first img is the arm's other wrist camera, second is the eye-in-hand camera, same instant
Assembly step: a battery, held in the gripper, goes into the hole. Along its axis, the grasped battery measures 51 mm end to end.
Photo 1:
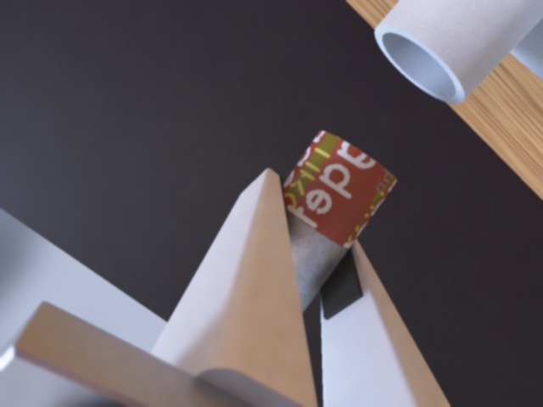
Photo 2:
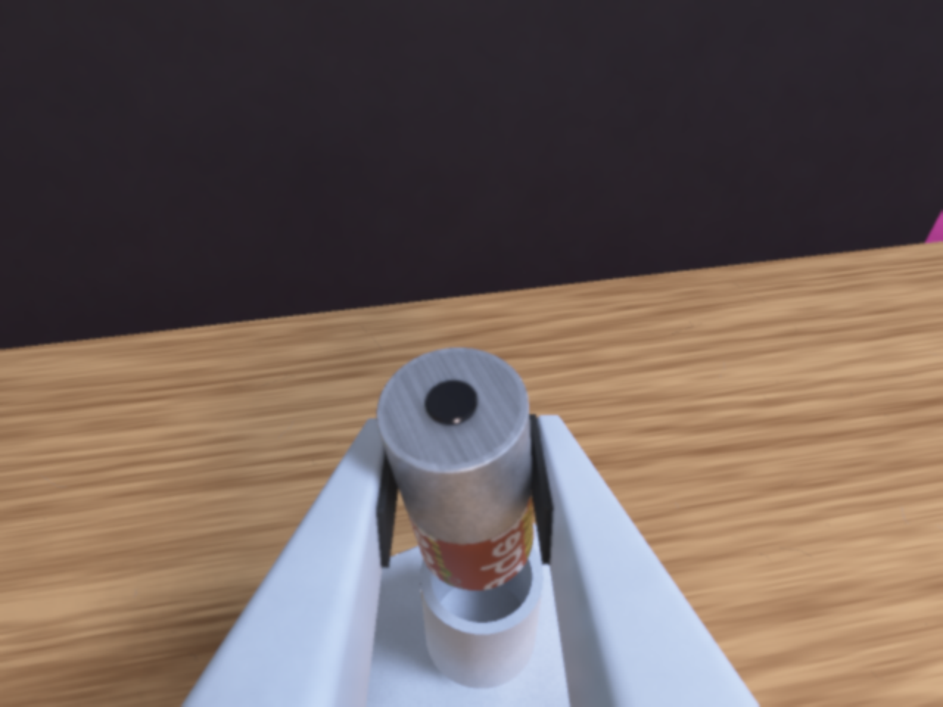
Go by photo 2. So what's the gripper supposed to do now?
Swing the battery's rear end 4.8 deg to the right and 7.2 deg further from the camera, pivoting on its tip. Shift the battery 1.4 mm to the right and 7.4 mm further from the camera. Then guide it straight in.
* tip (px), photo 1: (358, 155)
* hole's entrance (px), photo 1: (417, 66)
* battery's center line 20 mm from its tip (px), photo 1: (318, 212)
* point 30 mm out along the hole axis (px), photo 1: (345, 145)
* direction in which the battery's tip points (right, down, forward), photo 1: [0.56, -0.82, -0.10]
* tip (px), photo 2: (476, 534)
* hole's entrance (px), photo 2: (481, 573)
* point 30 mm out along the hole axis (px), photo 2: (482, 507)
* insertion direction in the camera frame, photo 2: [0.00, 0.74, 0.68]
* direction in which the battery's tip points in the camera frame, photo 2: [0.09, 0.64, 0.76]
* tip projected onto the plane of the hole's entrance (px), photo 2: (475, 600)
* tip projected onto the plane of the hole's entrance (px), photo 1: (434, 71)

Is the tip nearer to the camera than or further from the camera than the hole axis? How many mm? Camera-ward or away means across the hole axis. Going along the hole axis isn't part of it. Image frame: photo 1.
5.9 mm nearer

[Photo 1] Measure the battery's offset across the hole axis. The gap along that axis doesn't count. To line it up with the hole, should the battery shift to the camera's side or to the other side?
the other side
